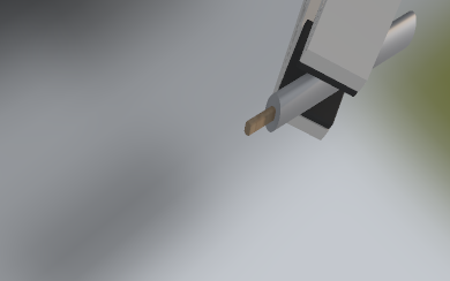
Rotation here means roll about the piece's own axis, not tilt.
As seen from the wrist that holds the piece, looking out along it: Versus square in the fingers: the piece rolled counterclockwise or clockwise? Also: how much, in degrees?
Clockwise, 15°
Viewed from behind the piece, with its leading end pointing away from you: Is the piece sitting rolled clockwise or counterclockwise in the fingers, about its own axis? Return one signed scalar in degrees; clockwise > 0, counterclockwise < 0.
15
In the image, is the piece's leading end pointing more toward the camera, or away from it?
Toward
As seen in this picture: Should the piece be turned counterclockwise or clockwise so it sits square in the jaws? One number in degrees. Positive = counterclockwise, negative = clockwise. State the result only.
-15
